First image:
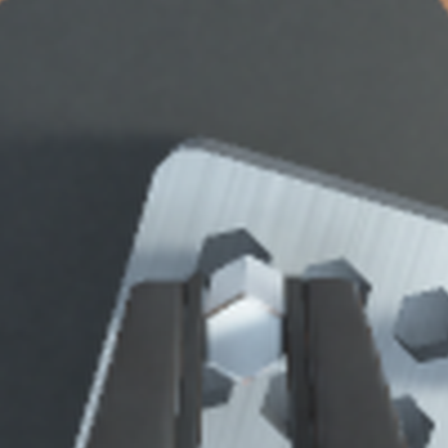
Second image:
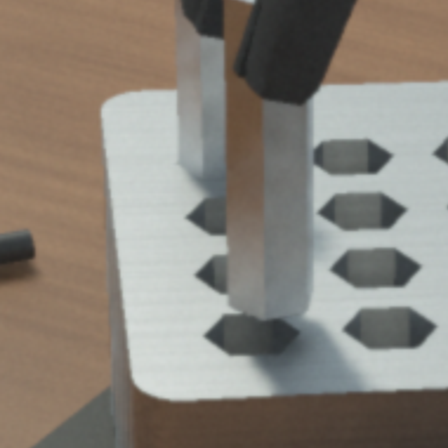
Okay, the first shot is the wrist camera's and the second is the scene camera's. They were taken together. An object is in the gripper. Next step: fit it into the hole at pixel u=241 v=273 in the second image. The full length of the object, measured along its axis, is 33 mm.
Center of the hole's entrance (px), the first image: (332, 296)
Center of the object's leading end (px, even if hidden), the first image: (247, 292)
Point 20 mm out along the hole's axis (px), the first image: (343, 323)
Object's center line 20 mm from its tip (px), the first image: (245, 318)
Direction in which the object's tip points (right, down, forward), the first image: [0.00, -0.17, 0.99]
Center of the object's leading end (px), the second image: (271, 302)
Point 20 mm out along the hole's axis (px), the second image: (238, 86)
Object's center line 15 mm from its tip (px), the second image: (270, 160)
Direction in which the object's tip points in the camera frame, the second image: [-0.06, 0.83, 0.55]
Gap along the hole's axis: 2.1 mm
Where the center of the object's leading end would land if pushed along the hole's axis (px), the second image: (271, 321)
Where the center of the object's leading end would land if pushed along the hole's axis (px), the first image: (247, 289)

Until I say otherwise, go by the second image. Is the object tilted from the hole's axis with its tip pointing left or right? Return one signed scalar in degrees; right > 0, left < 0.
0

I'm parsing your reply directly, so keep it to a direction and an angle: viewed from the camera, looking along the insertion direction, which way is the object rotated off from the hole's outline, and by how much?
counterclockwise 17°

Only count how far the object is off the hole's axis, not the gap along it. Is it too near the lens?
Yes

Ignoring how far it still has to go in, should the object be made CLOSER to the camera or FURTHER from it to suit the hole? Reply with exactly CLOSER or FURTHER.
FURTHER

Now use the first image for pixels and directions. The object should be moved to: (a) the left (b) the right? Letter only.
b

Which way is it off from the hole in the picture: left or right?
Left
